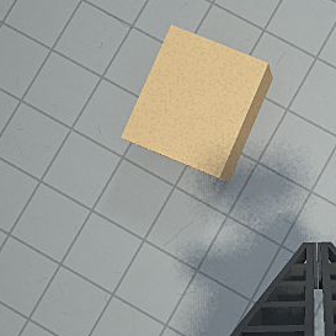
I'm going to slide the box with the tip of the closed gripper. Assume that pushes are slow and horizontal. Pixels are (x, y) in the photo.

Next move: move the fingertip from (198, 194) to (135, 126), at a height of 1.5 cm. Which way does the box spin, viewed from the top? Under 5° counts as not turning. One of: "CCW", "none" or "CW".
CW
